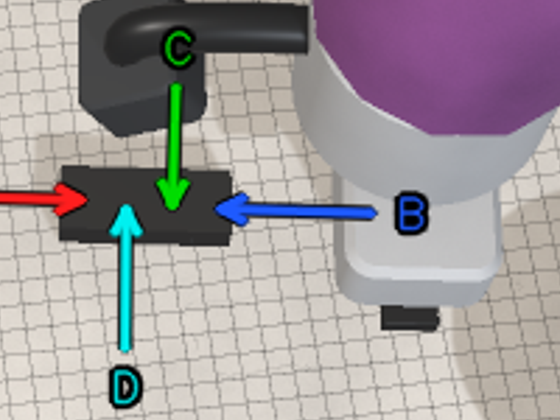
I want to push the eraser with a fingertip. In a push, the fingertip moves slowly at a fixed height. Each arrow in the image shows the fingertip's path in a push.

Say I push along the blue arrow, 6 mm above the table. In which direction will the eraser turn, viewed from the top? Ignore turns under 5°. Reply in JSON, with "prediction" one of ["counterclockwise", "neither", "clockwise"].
{"prediction": "neither"}
